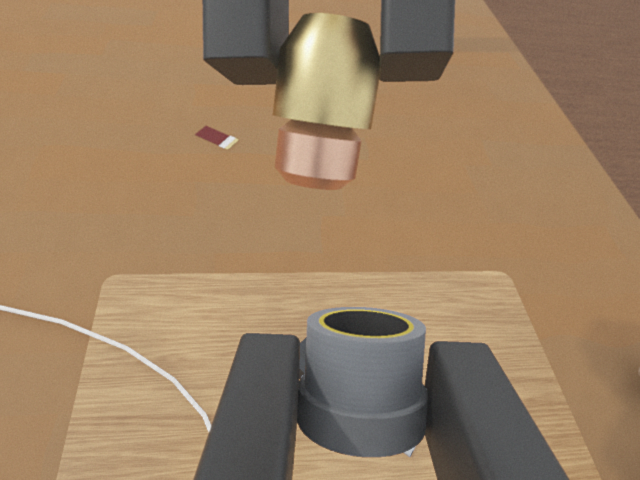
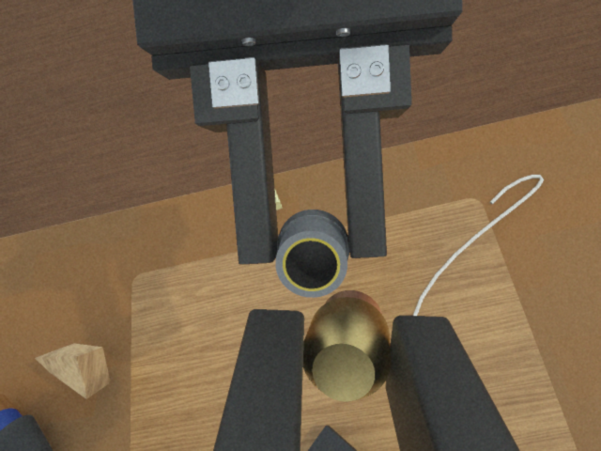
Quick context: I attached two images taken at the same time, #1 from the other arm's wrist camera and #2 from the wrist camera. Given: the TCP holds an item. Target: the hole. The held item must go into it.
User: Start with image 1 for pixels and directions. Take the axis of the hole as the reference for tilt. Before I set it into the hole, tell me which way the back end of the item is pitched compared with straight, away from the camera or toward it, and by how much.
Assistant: Toward the camera by 8°
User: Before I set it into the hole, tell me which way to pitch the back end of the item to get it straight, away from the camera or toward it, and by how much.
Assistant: Away from the camera by 8°
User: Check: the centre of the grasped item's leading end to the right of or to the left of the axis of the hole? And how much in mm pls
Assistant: 13.5 mm left
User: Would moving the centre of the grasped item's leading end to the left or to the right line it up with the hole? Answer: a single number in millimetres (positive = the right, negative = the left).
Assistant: 13.5
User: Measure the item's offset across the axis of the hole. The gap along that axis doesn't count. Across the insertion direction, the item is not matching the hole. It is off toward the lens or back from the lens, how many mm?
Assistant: Back from the lens, 4.1 mm.
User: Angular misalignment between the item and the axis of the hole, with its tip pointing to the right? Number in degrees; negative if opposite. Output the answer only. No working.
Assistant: -6
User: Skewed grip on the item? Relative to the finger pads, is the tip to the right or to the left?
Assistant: Left
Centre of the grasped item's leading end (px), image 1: (313, 183)
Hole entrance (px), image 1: (365, 322)
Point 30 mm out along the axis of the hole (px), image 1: (372, 191)
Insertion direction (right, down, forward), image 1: [-0.04, 0.99, 0.12]
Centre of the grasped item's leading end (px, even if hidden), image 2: (351, 316)
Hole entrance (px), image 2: (311, 265)
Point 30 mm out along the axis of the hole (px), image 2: (307, 303)
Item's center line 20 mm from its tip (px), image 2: (347, 344)
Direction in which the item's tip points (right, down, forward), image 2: [0.18, -0.17, 0.97]
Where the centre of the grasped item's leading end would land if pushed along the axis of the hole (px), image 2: (347, 274)
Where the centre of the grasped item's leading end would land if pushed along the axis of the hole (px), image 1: (308, 314)
